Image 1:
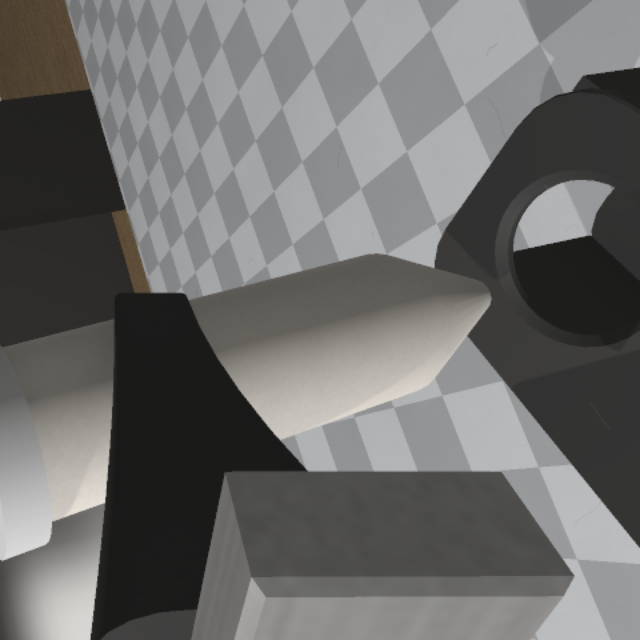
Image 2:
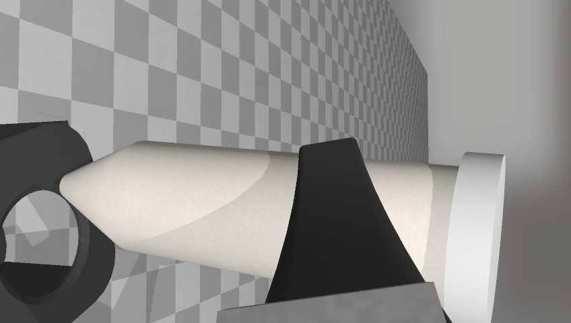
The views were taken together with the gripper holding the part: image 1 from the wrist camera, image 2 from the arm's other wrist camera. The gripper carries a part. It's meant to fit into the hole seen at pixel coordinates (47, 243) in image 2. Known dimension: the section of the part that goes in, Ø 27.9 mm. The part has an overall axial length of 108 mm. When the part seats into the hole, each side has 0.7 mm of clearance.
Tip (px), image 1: (475, 296)
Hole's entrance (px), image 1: (571, 260)
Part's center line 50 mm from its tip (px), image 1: (279, 355)
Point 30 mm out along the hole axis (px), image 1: (438, 289)
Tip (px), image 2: (69, 185)
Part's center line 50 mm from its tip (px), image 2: (227, 207)
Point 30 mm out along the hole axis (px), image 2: (137, 247)
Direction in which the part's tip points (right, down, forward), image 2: [-0.90, -0.08, 0.42]
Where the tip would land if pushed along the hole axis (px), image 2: (47, 185)
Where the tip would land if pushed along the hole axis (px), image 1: (505, 289)
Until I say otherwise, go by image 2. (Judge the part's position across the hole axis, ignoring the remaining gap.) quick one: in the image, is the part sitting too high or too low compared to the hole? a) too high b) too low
a
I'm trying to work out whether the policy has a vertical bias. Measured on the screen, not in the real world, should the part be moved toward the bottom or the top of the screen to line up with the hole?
Bottom
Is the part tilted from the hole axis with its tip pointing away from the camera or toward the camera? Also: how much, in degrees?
Away, 3 degrees
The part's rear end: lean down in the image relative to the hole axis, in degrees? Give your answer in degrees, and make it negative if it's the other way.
6
